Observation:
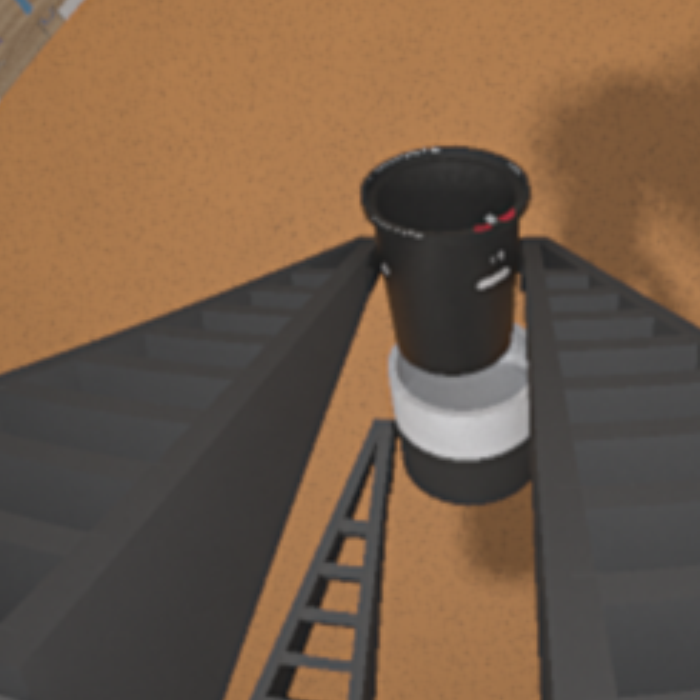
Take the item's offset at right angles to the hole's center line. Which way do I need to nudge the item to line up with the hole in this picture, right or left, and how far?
Right, 1.9 mm

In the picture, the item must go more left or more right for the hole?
More right

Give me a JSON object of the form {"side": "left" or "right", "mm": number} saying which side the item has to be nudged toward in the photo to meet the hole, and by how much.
{"side": "right", "mm": 1.9}

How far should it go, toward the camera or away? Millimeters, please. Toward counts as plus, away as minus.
-20.5 mm
